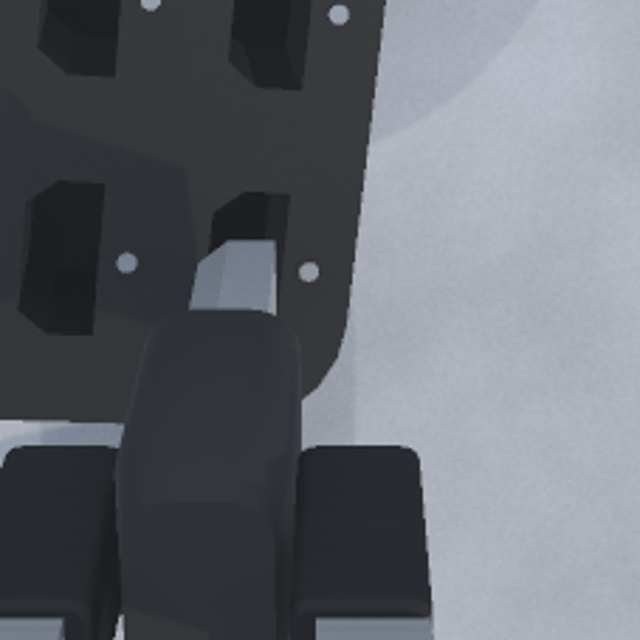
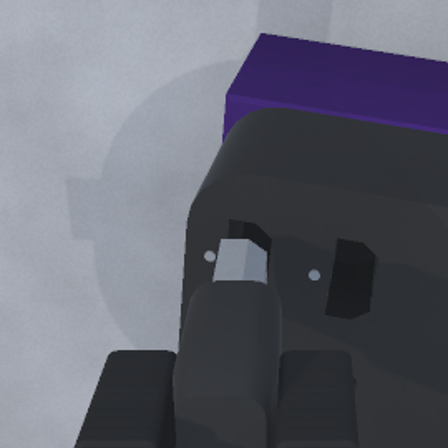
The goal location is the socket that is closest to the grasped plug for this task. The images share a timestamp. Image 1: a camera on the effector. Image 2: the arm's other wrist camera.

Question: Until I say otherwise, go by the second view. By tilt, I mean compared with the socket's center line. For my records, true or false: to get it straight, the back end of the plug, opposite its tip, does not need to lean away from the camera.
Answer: False
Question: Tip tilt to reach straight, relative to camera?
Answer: 8° toward the camera.
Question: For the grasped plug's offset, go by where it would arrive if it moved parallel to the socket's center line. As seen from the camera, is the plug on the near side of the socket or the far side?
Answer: near
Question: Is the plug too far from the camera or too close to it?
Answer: Too close to the camera, by 1.8 mm.
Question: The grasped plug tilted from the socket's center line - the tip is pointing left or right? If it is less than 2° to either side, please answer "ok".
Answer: left
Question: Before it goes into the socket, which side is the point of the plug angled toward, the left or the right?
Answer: It's angled toward the left.
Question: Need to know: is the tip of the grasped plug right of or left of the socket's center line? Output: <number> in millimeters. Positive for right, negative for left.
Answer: +0.7
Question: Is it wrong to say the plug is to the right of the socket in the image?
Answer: No
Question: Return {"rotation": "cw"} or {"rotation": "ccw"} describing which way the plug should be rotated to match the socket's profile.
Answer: {"rotation": "cw"}
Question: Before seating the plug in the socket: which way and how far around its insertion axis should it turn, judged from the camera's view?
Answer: clockwise 7°
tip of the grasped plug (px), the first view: x=238, y=313
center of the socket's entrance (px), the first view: x=245, y=267
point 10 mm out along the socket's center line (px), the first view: x=252, y=309
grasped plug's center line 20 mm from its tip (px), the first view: x=221, y=438
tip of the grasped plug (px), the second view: x=245, y=281
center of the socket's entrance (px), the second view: x=247, y=262
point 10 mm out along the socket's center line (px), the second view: x=234, y=297
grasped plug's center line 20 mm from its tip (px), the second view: x=235, y=356
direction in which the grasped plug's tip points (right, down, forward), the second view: [0.00, -0.29, 0.96]
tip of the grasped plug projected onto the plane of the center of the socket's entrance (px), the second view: x=253, y=255
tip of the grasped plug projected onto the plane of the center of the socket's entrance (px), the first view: x=233, y=281
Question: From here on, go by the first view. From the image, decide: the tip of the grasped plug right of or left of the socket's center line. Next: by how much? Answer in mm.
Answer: 1.4 mm left
